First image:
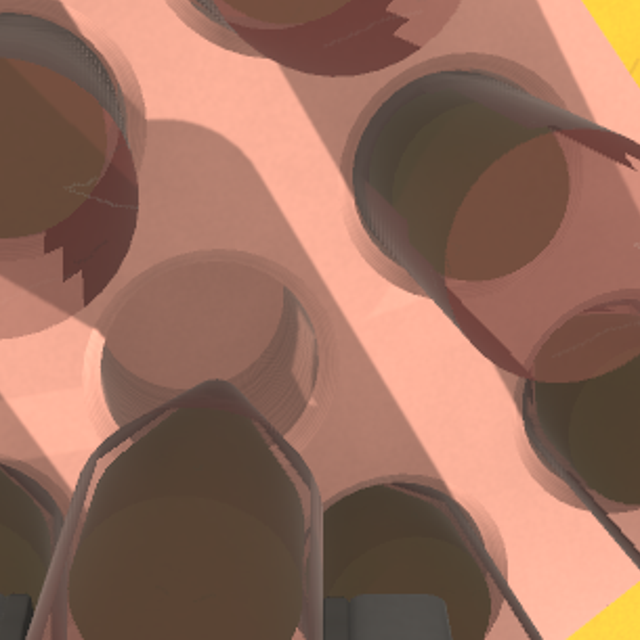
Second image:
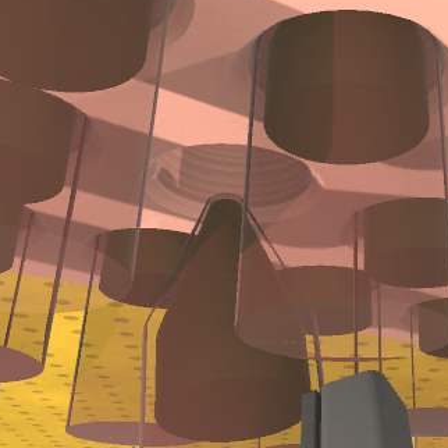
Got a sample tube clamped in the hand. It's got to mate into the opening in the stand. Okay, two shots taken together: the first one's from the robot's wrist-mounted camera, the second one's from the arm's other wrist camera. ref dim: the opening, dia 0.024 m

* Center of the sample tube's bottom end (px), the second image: x=225, y=204
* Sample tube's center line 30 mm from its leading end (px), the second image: x=234, y=401
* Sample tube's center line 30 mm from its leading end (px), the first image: x=186, y=586
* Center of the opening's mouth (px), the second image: x=232, y=187
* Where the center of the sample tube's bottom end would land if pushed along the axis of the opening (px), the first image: x=212, y=389
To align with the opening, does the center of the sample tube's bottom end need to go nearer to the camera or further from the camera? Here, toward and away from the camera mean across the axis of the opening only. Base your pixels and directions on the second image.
Further
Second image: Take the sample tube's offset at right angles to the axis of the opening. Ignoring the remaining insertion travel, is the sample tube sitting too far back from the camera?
No.
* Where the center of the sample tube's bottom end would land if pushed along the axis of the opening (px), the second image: x=227, y=182
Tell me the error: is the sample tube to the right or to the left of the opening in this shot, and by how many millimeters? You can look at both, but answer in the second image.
To the left, 1 millimeter
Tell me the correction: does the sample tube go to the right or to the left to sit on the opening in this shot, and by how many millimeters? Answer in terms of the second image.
To the right, 1 millimeter
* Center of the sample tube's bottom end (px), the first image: x=216, y=402
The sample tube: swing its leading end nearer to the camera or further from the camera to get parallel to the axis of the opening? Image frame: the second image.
Nearer
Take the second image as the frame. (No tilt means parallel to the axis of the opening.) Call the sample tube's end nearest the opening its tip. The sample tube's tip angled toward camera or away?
away
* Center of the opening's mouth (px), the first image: x=213, y=372
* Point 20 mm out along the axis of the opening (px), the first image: x=238, y=452
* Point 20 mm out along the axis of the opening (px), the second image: x=222, y=317
